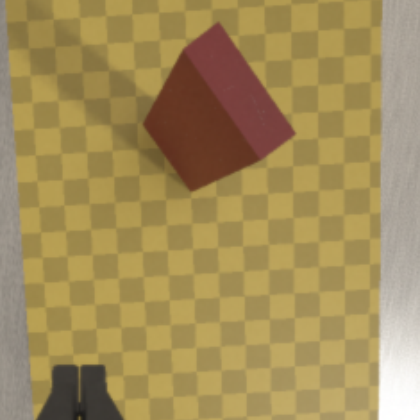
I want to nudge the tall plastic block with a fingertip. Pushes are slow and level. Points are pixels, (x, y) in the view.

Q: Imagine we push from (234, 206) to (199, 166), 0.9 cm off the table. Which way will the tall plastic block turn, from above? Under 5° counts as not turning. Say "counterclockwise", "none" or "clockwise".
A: none
